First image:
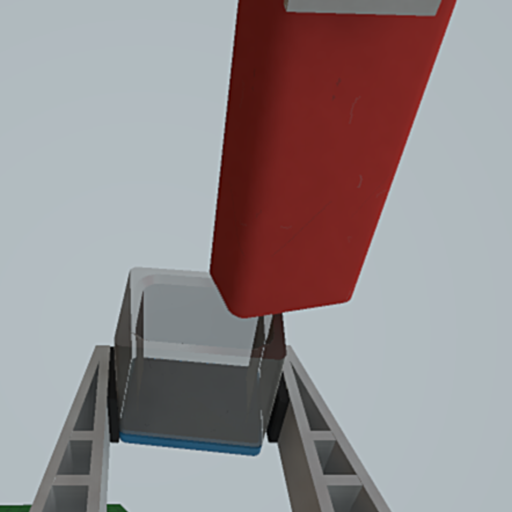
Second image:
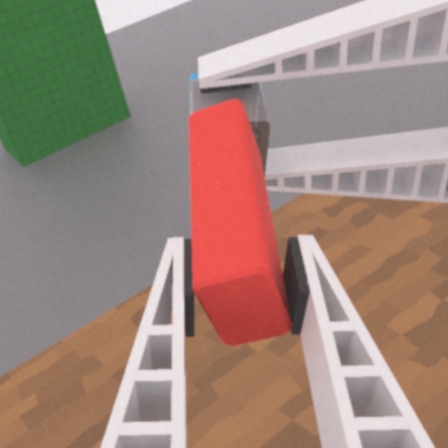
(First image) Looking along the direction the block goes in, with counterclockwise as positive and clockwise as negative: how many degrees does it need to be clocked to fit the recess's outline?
-20°
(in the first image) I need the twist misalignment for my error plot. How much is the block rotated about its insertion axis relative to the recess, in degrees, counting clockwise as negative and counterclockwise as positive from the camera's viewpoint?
20°
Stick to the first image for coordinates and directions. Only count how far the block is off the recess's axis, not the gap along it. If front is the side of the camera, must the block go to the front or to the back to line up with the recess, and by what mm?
To the front, 3.5 mm.
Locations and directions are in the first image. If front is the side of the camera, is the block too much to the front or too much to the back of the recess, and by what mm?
Too much to the back, 3.5 mm.
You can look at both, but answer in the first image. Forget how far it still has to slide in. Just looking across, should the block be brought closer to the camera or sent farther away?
closer
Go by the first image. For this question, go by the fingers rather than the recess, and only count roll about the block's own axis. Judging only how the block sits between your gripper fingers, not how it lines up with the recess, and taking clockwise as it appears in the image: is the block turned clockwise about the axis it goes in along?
No
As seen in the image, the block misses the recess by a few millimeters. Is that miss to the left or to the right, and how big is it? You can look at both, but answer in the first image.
To the right, 13.8 mm
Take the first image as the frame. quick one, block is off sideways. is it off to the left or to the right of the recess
to the right
